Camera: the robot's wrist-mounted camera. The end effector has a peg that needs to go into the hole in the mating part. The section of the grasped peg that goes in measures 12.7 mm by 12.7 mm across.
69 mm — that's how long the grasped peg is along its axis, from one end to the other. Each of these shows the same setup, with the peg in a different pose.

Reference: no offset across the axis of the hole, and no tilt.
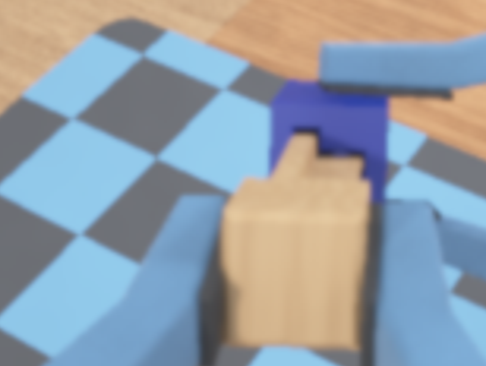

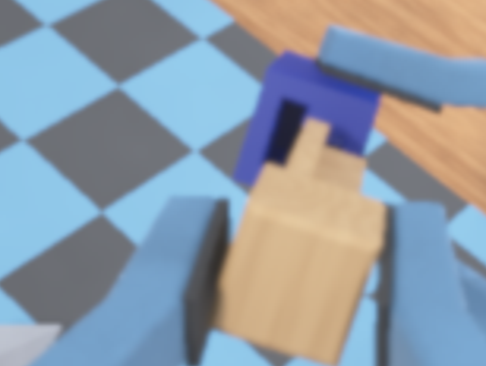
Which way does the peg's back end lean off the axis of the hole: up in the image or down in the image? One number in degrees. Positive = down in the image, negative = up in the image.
2
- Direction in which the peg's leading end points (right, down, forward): [-0.02, -0.17, 0.98]

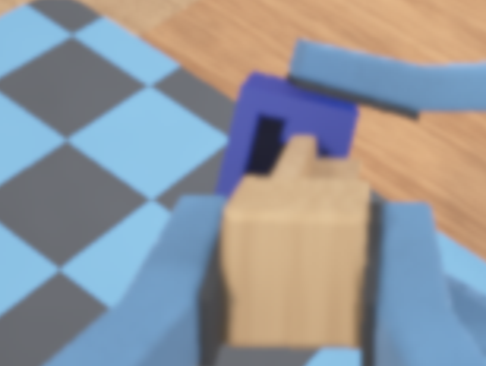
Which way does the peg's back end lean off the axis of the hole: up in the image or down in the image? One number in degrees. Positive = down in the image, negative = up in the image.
3
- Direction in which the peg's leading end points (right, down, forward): [-0.03, -0.13, 0.99]
